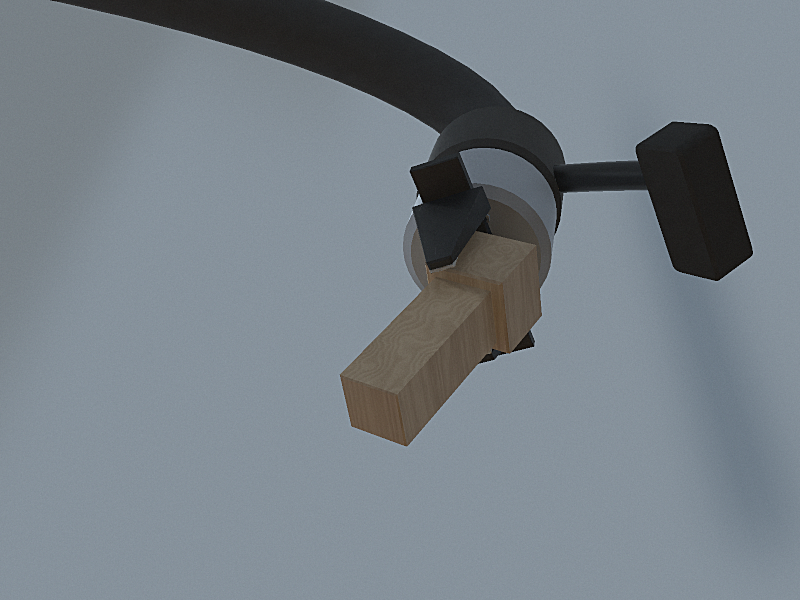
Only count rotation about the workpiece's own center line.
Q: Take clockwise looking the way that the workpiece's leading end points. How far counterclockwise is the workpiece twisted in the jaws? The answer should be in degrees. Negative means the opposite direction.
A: 17
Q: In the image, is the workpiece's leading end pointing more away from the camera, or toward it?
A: toward
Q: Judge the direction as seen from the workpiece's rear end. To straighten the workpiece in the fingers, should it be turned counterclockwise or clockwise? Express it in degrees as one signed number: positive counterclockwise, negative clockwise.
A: -17
